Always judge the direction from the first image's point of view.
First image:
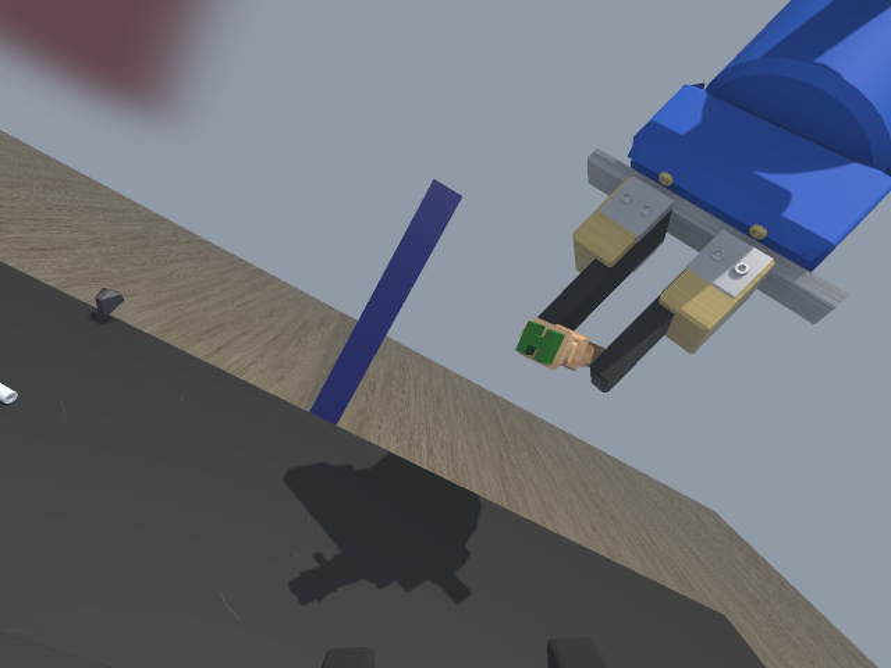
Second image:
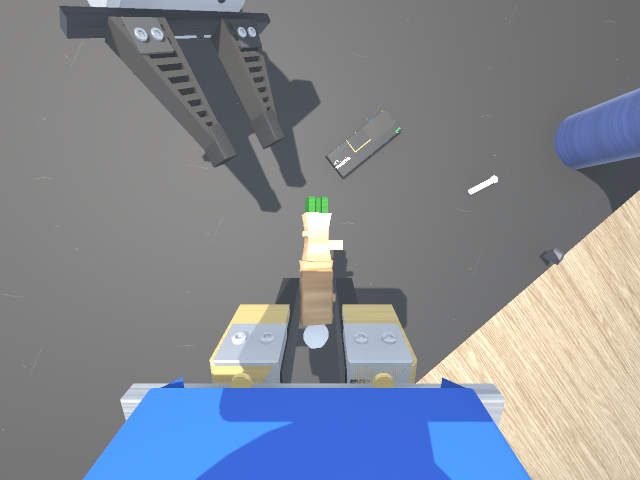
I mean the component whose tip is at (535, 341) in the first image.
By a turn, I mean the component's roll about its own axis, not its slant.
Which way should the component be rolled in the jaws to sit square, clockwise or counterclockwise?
clockwise
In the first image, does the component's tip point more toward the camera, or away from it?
toward
